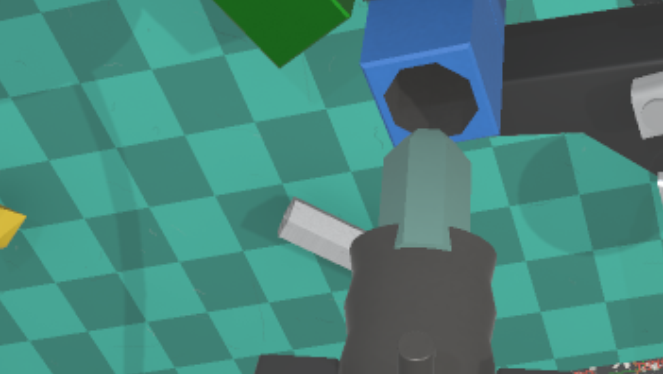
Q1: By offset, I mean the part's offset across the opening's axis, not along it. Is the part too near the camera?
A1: Yes

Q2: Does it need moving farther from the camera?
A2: Yes.

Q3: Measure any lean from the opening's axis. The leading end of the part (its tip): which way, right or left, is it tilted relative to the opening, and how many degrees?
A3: Left, 2°

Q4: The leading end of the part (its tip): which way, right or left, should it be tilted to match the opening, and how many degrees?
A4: Right, 2°
